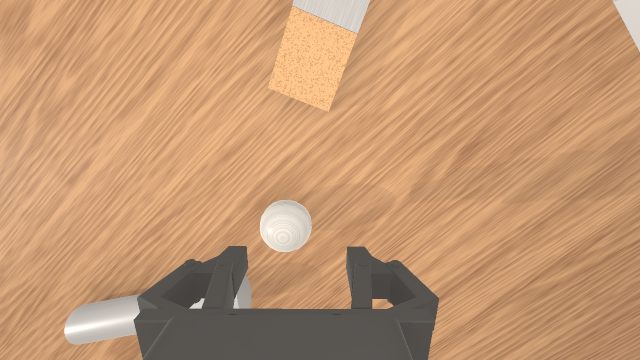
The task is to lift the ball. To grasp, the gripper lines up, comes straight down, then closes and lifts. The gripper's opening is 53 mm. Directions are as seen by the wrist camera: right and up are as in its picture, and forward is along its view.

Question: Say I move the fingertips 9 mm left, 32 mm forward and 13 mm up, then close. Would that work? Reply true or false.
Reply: true

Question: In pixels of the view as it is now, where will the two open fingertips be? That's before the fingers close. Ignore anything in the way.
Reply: (247, 223) and (327, 224)

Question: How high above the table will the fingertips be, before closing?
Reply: 18 mm
